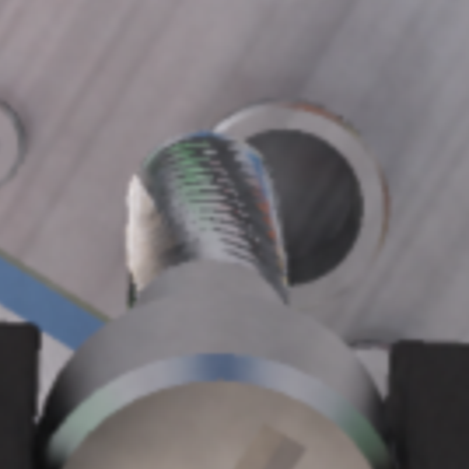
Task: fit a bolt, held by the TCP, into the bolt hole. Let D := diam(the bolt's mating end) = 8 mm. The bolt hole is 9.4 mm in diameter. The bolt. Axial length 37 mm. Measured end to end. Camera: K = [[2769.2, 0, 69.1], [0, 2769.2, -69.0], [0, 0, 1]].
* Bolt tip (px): x=204, y=197
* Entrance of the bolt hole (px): x=284, y=207
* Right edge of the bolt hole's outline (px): x=363, y=207
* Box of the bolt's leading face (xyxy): [131, 129, 276, 264]
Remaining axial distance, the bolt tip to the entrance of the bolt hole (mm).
Hard to tell from nearly end-on: about 12 to 29 mm. A look from the side would help.
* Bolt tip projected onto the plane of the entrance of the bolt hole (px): x=210, y=180
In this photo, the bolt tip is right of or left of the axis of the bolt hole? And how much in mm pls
Left, 4.4 mm
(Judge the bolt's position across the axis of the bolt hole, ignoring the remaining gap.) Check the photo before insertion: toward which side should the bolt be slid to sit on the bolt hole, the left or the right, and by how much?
The right, 4.4 mm
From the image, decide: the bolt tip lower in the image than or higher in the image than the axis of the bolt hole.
Higher
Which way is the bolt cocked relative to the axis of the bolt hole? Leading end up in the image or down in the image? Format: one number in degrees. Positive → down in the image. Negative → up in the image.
-18
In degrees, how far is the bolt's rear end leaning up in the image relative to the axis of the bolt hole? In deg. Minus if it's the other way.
-18
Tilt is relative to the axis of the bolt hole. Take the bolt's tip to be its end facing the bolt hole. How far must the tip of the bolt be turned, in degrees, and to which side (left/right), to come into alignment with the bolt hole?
2 degrees, right
